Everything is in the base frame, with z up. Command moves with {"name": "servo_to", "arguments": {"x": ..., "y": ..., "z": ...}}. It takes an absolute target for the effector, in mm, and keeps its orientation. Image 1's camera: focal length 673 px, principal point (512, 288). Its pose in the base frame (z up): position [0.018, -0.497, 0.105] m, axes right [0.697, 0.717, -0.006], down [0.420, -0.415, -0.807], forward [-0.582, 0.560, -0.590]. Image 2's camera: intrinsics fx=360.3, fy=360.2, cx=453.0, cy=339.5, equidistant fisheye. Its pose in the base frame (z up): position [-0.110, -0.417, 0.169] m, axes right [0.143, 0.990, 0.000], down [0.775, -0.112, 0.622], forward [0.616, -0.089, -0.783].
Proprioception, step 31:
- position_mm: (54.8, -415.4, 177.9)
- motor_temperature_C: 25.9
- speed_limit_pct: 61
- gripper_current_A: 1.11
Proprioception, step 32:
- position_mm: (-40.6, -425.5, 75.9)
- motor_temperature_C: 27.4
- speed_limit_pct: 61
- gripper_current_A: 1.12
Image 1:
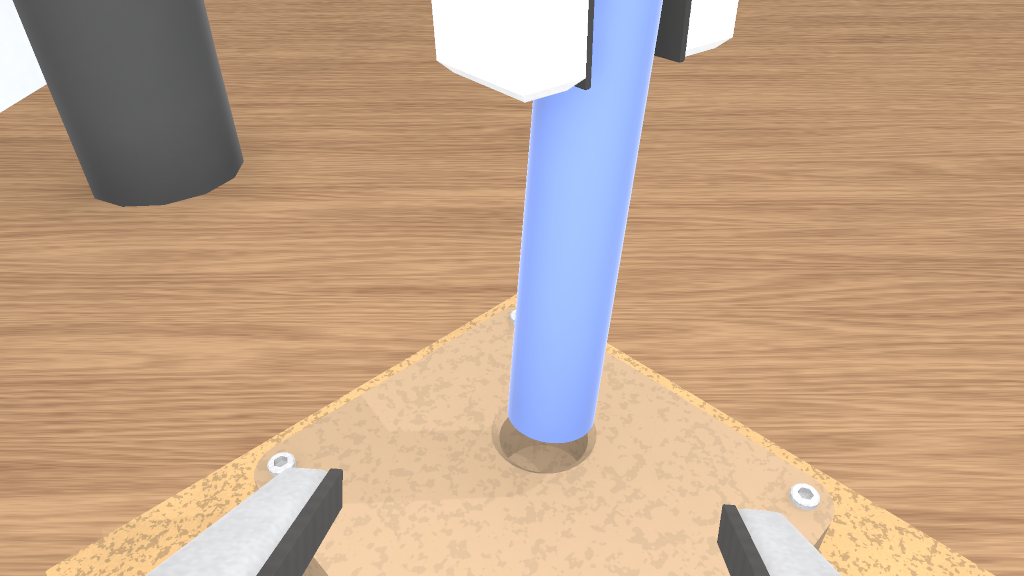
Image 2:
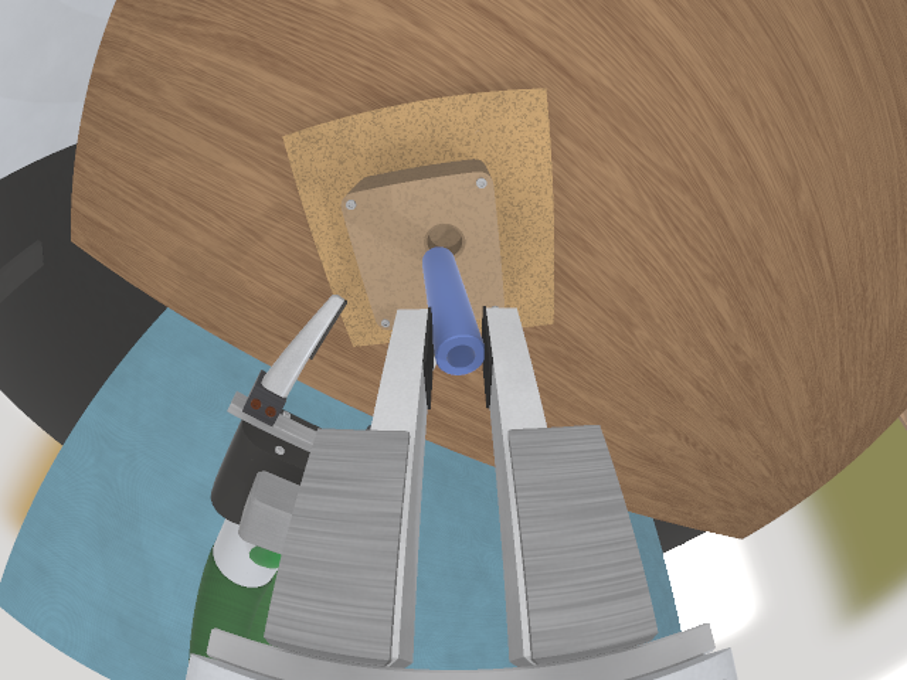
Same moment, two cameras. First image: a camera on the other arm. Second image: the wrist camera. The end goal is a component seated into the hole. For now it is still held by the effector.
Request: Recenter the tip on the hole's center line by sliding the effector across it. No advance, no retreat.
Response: {"name": "servo_to", "arguments": {"x": -45.3, "y": -422.0, "z": 75.9}}
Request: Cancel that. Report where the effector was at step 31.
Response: (54.8, -415.4, 177.9)
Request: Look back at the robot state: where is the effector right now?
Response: (-40.6, -425.5, 75.9)
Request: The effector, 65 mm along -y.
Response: {"name": "servo_to", "arguments": {"x": -40.6, "y": -490.5, "z": 75.9}}
